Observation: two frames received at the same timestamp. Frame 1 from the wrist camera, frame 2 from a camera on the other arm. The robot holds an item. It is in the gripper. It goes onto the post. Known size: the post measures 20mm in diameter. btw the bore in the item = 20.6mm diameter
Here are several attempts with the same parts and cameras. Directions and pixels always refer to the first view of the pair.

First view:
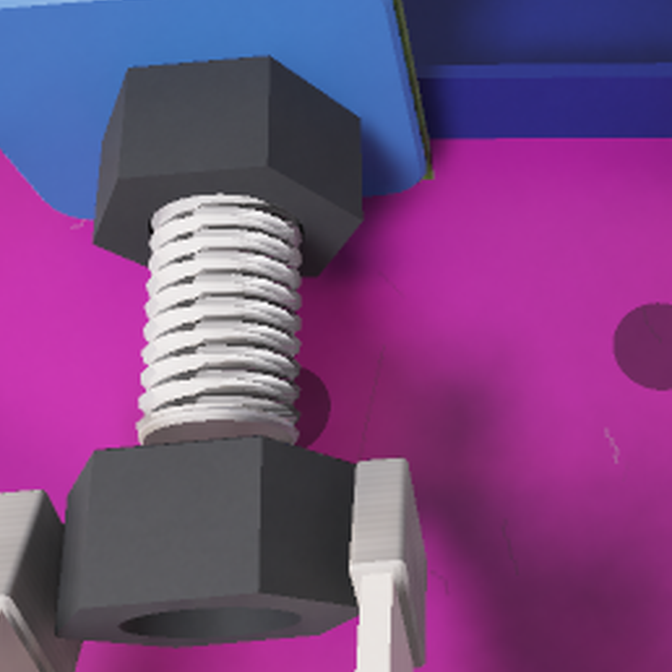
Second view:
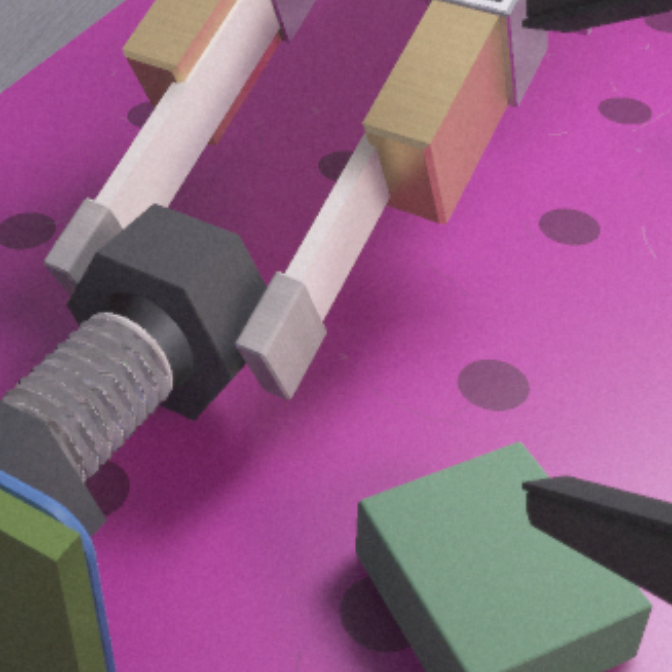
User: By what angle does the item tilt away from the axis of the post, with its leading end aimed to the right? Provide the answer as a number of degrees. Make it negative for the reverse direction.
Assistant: 0
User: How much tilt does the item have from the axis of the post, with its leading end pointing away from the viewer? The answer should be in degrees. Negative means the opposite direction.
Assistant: 0
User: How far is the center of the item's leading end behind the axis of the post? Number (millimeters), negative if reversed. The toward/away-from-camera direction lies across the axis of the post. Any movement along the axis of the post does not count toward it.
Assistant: 0.0
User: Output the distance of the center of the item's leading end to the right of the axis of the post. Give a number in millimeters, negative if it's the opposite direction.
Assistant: 0.0
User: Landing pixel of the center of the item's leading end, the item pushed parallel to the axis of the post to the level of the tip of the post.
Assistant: x=219, y=443

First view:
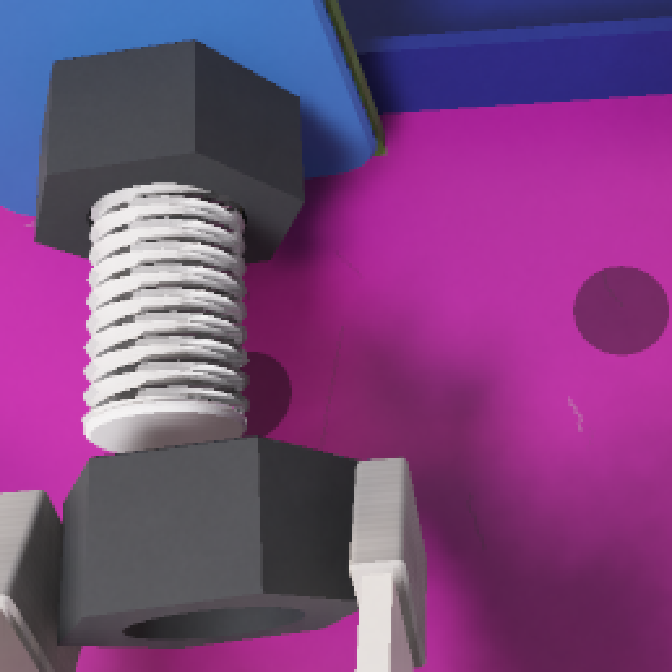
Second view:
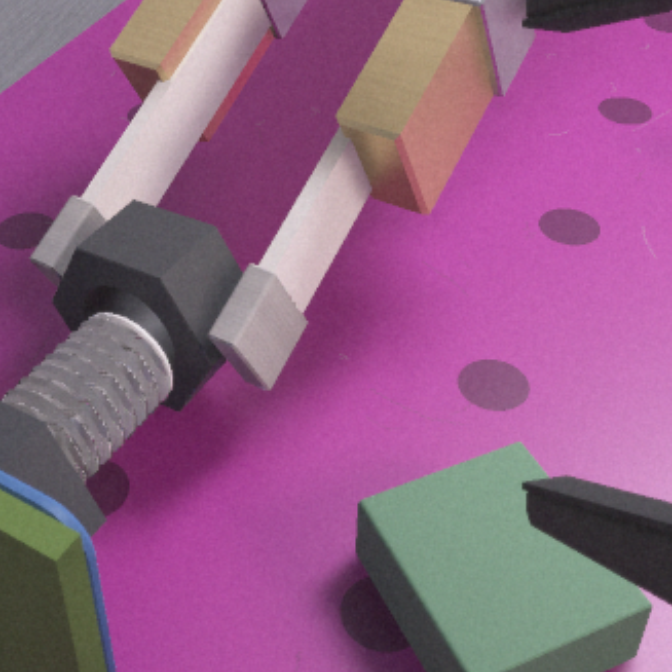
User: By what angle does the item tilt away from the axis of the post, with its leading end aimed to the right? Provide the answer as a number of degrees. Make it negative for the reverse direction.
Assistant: 0
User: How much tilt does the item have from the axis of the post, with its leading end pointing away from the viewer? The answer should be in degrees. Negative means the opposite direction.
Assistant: 0
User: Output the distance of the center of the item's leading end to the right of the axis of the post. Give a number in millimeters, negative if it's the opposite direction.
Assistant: 5.5
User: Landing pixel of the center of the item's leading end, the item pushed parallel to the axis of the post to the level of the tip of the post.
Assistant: x=213, y=432

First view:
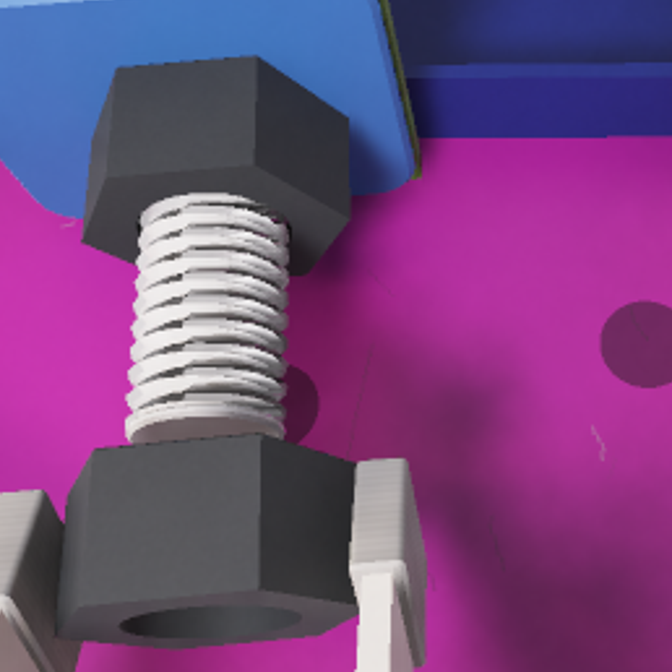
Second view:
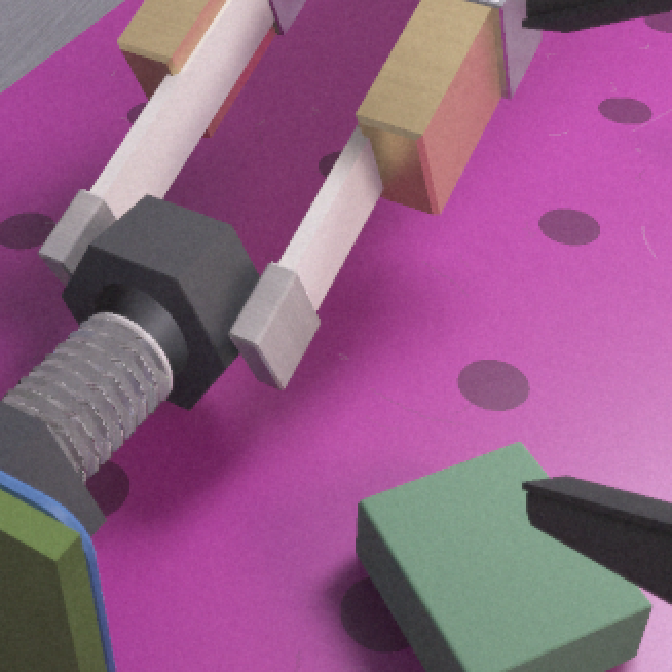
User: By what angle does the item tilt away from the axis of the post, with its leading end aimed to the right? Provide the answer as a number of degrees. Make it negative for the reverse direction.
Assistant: 0
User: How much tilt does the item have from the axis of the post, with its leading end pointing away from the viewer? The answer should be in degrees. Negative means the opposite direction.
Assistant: 1
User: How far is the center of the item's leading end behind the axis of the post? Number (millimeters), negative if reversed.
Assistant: -1.2
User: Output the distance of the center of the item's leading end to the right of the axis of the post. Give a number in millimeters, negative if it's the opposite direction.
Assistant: 1.5
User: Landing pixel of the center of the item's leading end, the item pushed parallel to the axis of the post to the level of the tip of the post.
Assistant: x=219, y=436

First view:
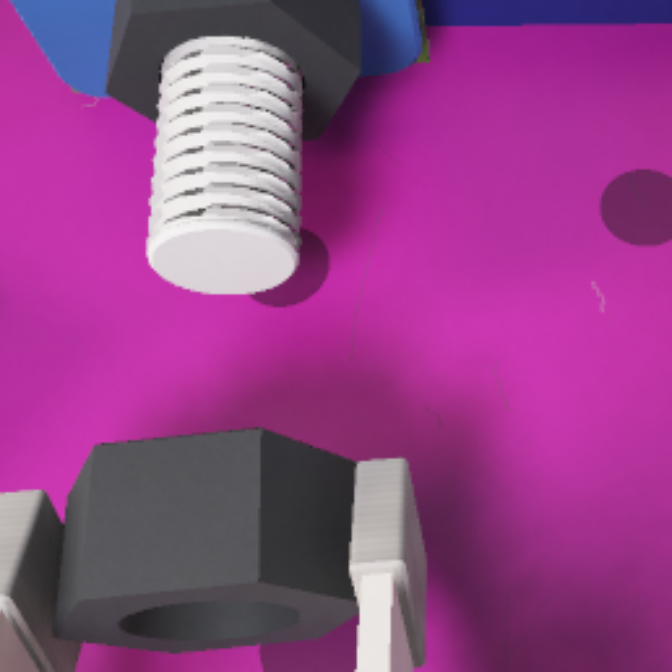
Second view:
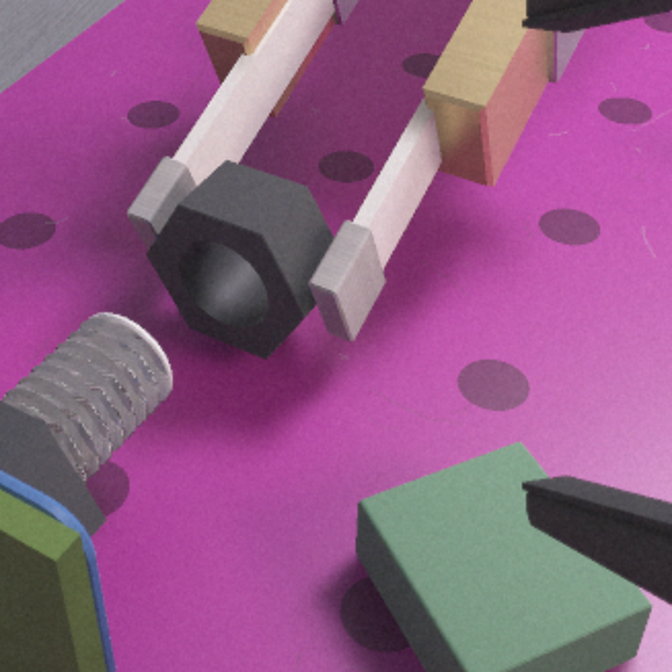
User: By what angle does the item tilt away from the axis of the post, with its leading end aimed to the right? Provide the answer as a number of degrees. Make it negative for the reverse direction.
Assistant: -1
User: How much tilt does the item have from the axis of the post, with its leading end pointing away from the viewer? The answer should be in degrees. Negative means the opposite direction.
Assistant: 1
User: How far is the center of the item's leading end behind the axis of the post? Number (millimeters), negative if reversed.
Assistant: 4.0
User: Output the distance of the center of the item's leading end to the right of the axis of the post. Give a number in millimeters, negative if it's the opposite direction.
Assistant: 0.5
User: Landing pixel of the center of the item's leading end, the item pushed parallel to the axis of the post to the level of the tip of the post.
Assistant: x=227, y=277

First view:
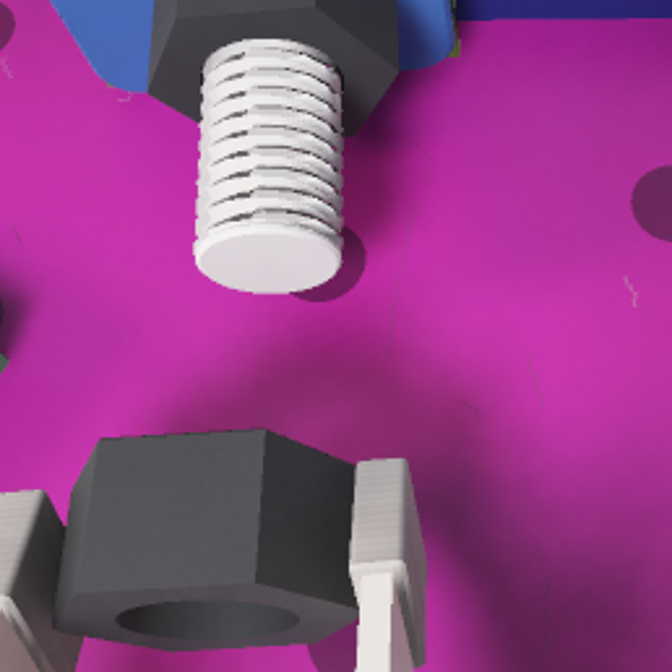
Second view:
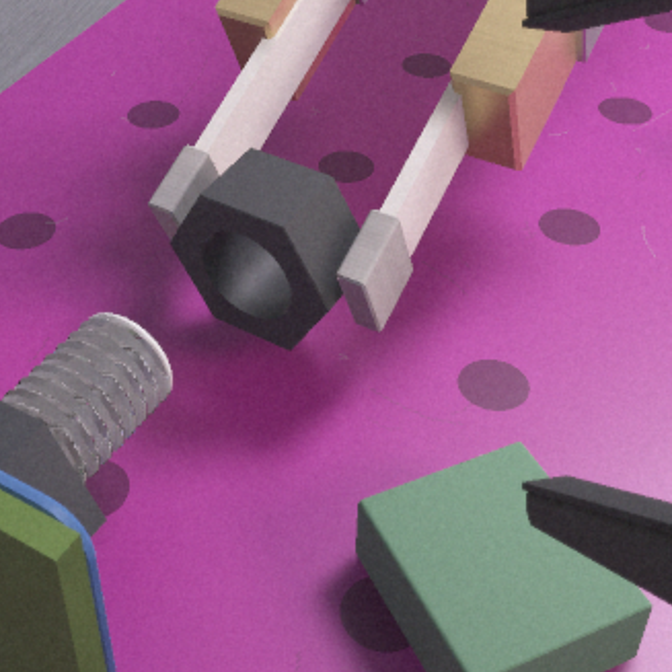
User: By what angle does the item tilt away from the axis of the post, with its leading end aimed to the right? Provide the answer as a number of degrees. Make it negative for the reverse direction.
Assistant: 3
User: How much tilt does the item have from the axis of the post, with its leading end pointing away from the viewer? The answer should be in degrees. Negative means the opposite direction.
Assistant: 3
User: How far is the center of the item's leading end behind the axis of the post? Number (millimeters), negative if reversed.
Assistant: 1.6
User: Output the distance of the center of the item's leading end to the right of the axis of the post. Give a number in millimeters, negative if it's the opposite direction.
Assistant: -5.3
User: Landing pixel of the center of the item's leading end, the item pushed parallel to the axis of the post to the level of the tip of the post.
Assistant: x=229, y=269

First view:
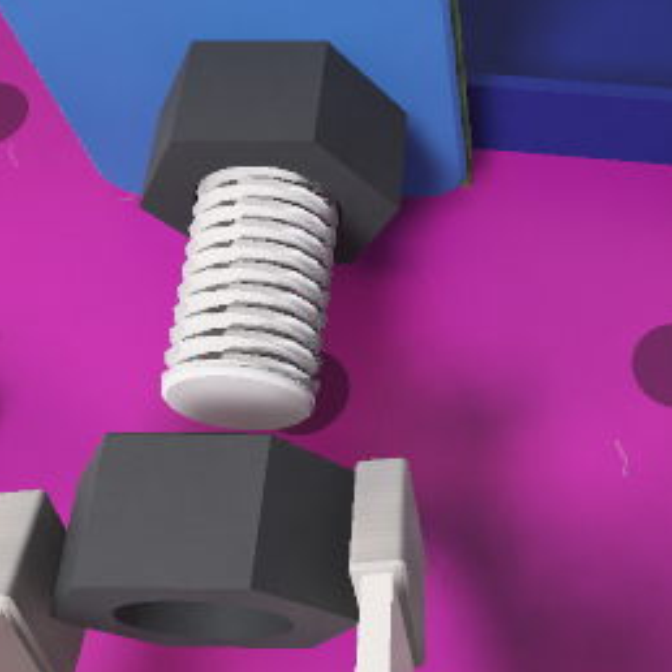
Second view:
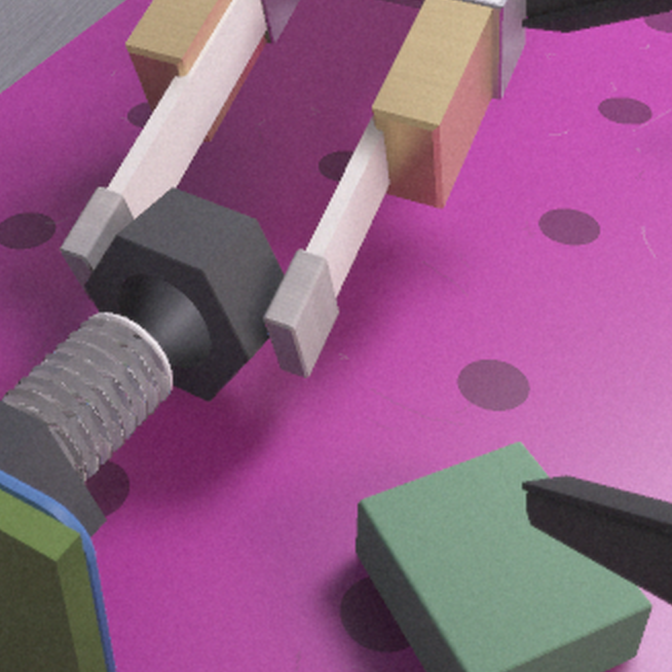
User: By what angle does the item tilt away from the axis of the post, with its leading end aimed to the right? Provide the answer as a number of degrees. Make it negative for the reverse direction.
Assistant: 0
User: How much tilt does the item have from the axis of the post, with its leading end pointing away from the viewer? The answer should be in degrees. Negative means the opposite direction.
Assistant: 0
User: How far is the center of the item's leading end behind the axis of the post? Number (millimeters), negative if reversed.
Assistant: -0.2
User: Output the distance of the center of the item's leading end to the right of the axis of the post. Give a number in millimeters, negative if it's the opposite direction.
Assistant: 0.0
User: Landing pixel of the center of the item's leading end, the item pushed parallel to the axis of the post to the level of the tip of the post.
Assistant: x=238, y=403
